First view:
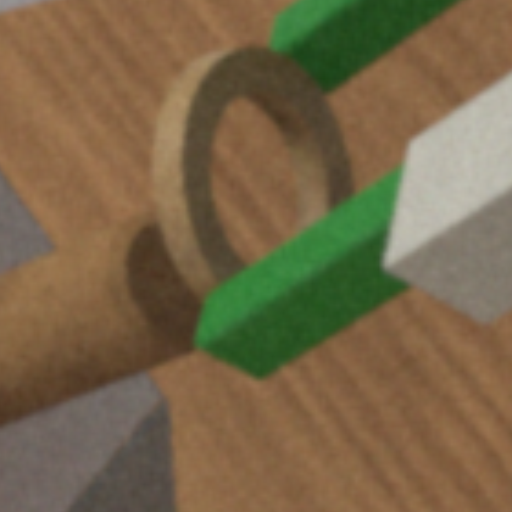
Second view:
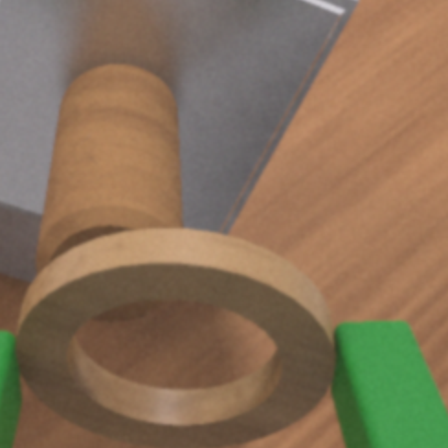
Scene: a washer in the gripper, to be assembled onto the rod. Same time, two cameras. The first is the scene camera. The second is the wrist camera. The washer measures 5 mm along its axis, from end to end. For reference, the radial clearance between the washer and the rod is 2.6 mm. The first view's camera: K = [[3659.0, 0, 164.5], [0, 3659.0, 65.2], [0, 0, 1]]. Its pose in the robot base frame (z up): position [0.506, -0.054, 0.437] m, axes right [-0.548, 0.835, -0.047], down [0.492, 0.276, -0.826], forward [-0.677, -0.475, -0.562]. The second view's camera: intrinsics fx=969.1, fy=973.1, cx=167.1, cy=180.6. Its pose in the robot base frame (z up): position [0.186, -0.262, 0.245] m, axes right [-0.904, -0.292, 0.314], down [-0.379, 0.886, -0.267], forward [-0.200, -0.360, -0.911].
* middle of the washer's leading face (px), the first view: [240, 189]
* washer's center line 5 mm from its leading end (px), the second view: [174, 363]

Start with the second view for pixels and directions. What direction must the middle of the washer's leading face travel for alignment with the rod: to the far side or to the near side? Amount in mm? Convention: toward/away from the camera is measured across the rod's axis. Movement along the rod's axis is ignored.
far side, 3 mm
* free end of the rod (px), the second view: [110, 275]
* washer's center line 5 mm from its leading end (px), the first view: [268, 184]
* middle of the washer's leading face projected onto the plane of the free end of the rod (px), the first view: [170, 219]
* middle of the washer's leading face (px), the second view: [176, 331]

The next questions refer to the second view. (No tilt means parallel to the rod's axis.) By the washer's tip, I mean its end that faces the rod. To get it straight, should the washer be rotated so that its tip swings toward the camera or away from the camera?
Away from the camera
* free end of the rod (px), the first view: [171, 280]
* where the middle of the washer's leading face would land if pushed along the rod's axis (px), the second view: [173, 258]
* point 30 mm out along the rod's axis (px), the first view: [313, 222]
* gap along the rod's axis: 15 mm

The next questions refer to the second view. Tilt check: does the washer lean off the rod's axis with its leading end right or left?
right

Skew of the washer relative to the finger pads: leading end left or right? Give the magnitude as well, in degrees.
right, 4°
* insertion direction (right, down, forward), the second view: [-0.01, -0.56, 0.83]

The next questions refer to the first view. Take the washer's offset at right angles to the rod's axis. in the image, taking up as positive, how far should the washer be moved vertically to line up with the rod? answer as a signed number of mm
-8 mm

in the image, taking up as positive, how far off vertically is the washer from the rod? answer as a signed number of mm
+8 mm
